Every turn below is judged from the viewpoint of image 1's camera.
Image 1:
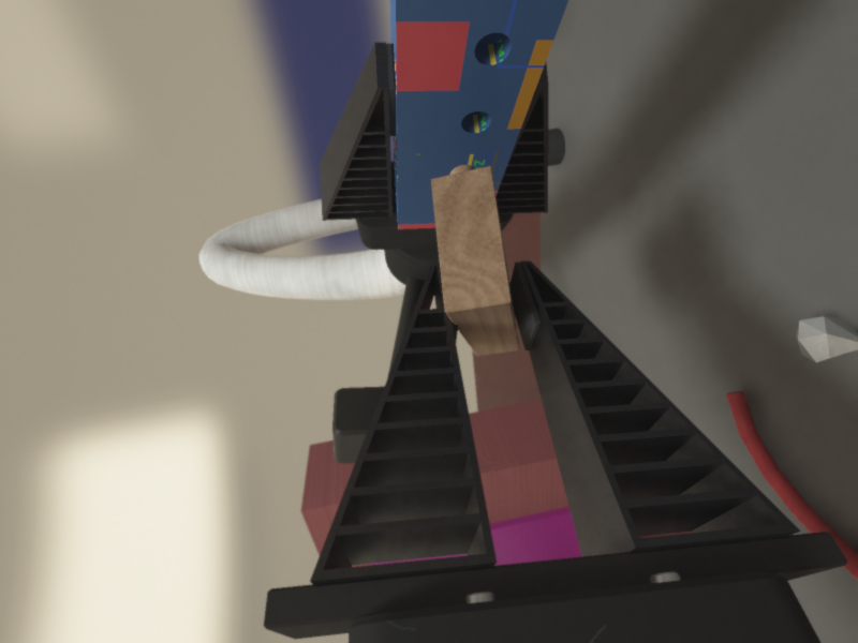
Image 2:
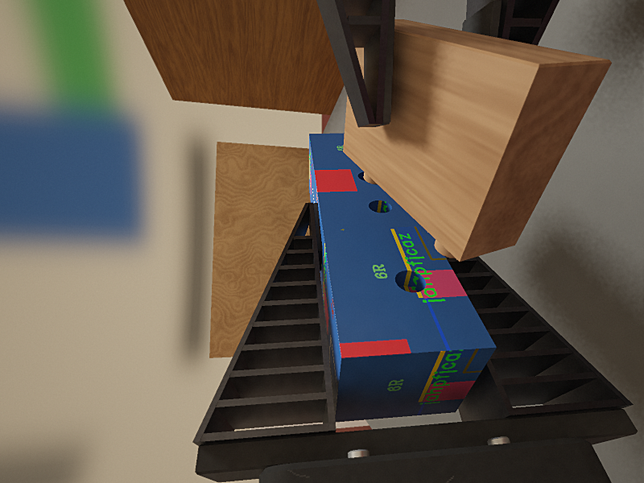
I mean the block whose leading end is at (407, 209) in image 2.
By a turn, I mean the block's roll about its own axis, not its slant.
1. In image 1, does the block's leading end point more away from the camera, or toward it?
away

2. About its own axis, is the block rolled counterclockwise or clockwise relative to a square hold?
counterclockwise
